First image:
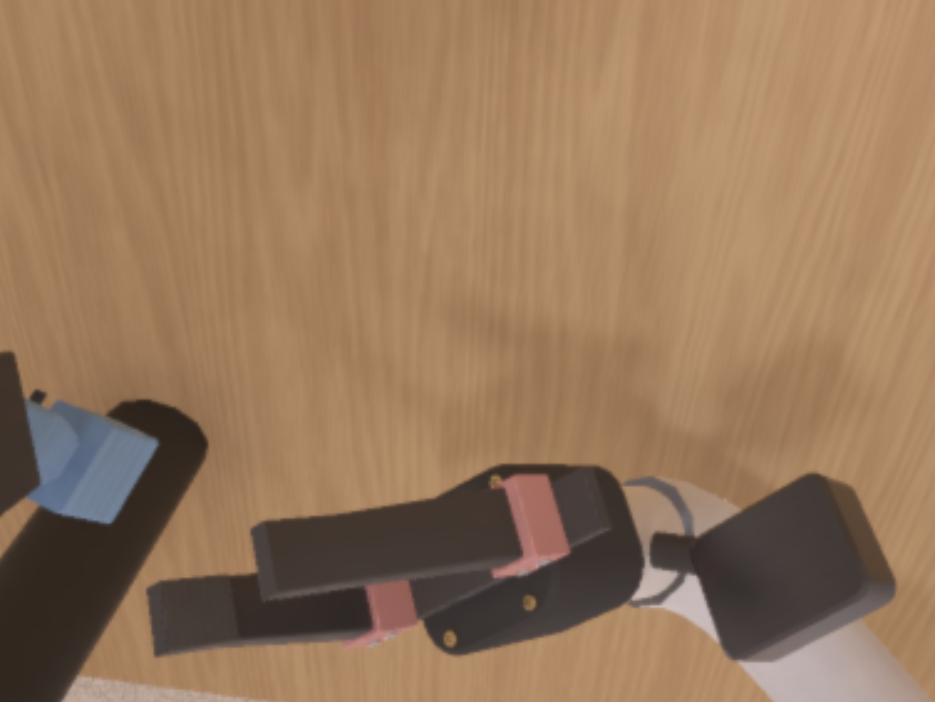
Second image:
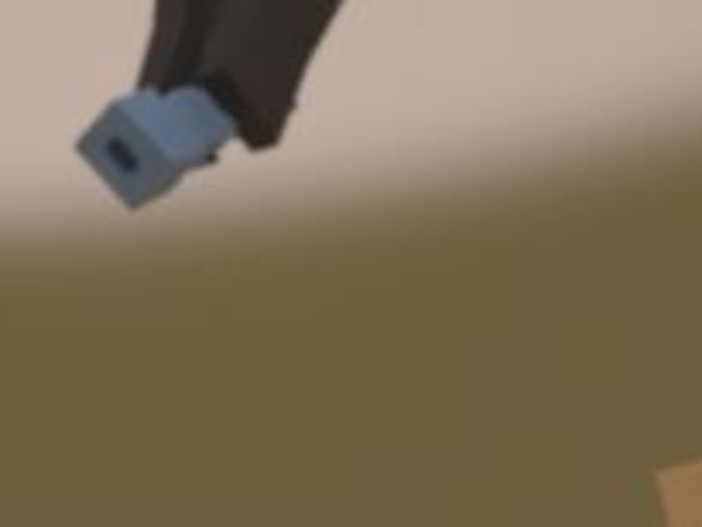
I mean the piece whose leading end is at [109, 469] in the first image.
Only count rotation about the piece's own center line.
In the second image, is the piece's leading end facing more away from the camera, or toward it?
toward

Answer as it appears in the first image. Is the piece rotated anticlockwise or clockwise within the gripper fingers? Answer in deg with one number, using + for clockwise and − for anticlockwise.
27

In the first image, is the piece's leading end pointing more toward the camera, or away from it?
away
